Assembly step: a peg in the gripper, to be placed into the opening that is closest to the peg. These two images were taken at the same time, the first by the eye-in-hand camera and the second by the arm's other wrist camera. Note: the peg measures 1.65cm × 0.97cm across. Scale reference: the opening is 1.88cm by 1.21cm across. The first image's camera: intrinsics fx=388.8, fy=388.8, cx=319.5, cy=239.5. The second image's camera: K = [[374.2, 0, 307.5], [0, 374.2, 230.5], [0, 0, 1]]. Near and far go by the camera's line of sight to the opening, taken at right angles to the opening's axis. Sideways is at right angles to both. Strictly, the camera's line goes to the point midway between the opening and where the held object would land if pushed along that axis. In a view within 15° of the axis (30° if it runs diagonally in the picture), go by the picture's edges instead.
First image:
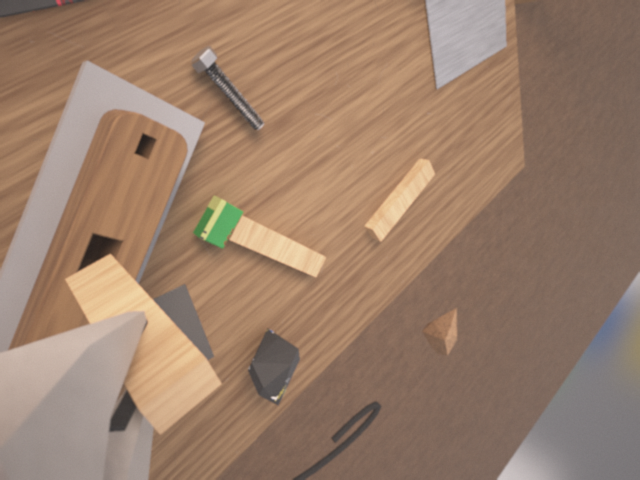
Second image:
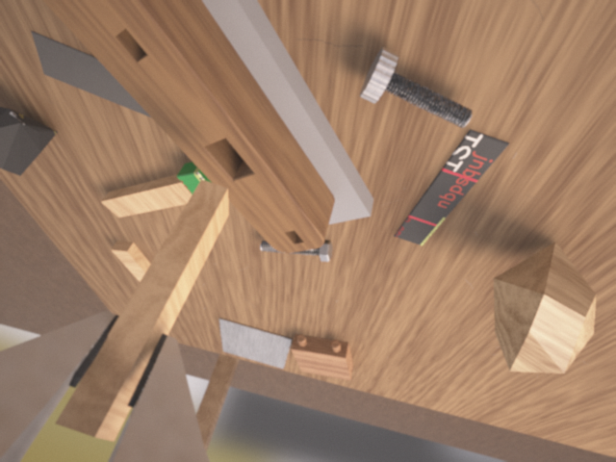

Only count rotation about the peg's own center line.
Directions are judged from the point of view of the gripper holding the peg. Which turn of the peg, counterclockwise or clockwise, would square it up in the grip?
clockwise
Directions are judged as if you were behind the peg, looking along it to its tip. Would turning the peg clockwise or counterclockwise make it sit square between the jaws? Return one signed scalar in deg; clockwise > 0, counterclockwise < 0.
17
